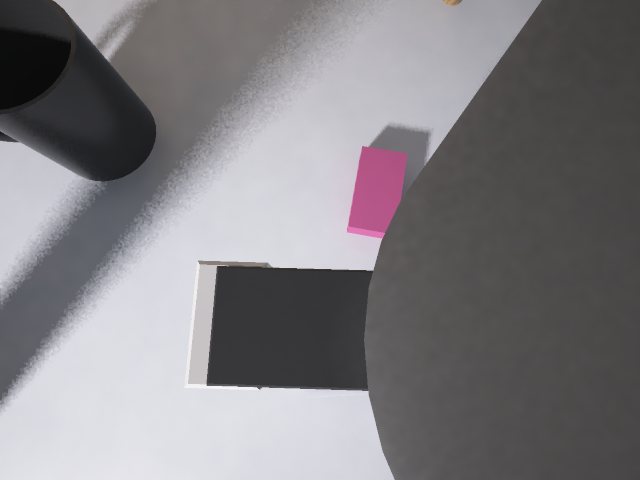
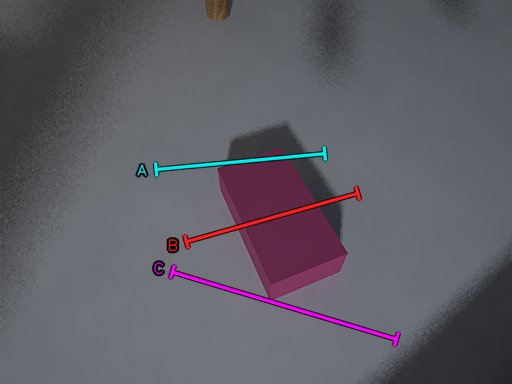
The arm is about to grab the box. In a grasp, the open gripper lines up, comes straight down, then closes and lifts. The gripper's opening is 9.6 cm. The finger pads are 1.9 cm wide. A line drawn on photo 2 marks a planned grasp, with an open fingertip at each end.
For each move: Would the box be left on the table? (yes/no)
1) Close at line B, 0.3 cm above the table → no
